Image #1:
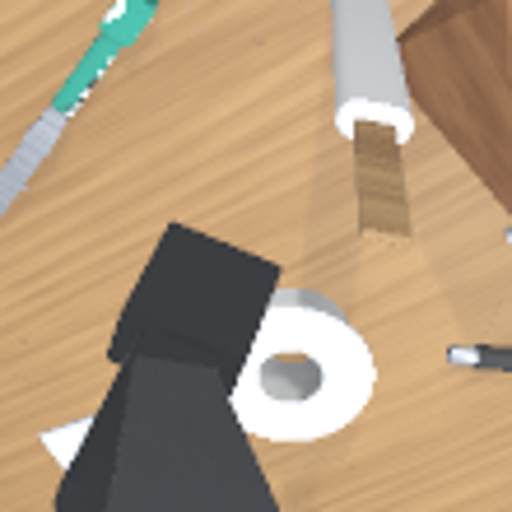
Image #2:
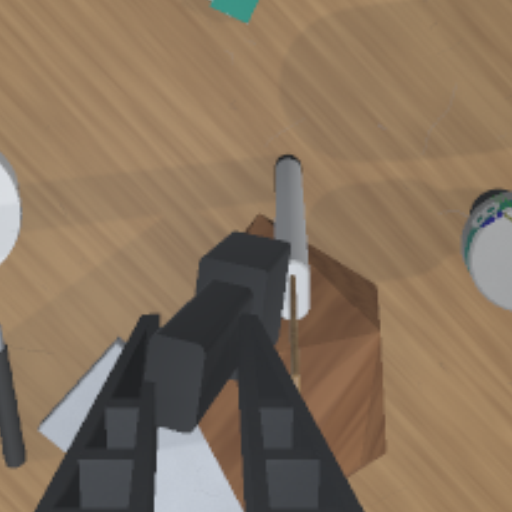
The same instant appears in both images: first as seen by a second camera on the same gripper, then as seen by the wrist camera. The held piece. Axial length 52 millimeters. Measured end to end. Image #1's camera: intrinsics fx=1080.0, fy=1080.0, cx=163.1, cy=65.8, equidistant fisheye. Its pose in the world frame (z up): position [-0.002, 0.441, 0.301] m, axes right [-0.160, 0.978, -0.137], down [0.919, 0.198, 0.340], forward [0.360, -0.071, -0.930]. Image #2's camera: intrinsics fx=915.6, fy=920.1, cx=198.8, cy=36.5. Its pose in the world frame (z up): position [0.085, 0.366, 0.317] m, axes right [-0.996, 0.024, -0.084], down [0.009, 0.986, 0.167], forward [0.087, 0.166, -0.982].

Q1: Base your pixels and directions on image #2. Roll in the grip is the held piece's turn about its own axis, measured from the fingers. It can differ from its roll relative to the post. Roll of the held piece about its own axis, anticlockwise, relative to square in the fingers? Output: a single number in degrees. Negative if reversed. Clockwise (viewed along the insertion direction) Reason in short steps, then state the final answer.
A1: Across its leading end, its midline runs from (225, 279) to (285, 292)
Square in the fingers, that would run from (224, 283) to (285, 288)
So it's rolled about 8° clockwise
=> -8
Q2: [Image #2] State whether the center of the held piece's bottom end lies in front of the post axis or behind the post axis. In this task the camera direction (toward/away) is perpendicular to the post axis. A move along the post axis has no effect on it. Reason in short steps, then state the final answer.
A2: Image #2: leading end at (254, 285), post at (296, 395)
Image #1: leading end at (217, 267), post at (386, 239)
Let g be the gap along the axis, d the offset away from image #2's camera, and s the offset to the right in image #2
s ≈ -8.3 mm
In image #2 it looks -19.9 mm out along the axis: 0.51 g + 0.86 d + 0.03 s = -19.9
In image #1 it looks -27.9 mm across the axis (right is positive): 0.94 d + 0.34 s = -27.9
Solving: g = 6.5 mm, d = -26.7 mm
=> in front
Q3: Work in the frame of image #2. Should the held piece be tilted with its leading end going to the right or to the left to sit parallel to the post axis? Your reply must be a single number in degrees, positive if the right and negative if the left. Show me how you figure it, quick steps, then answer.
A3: Leading end at (254, 285)
50 mm back along its center line: (176, 378)
If it were straight, that would be at (246, 439)
The difference has a component of 70.2 px to the left
At about 7.02 px/mm, that's 70.2 / 7.02 = 10.0 mm
Its tail end leans asin(10.0 / 50) = 12° that way, so its leading end points to the right
=> -12
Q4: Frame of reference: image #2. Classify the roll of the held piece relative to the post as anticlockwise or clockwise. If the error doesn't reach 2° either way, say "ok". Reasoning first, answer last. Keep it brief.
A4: Across its leading end, its midline runs from (225, 279) to (285, 292)
Matched to the post, that would run from (224, 283) to (285, 288)
So it's rolled about 7° clockwise
=> clockwise
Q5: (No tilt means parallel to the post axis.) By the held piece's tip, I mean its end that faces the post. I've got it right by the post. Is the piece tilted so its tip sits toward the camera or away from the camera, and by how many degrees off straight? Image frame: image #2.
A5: Tip away from the camera, 9°
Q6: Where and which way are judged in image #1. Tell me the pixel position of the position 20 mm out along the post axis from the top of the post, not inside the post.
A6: (392, 303)
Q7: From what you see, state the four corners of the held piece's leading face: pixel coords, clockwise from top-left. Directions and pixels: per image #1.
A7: (170, 218), (284, 265), (262, 314), (153, 269)
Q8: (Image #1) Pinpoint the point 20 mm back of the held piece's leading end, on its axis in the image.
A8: (179, 350)
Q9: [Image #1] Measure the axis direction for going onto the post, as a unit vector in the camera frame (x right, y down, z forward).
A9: [0.14, -0.34, 0.93]
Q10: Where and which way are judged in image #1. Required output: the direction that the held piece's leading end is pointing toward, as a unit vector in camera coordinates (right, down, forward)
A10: [0.32, -0.48, 0.82]
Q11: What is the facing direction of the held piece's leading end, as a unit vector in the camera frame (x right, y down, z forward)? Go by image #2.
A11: [0.28, 0.00, 0.96]
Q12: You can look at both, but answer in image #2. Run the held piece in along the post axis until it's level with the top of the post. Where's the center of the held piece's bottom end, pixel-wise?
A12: (255, 272)
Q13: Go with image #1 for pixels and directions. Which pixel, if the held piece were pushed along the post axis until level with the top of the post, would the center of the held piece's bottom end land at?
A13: (220, 248)
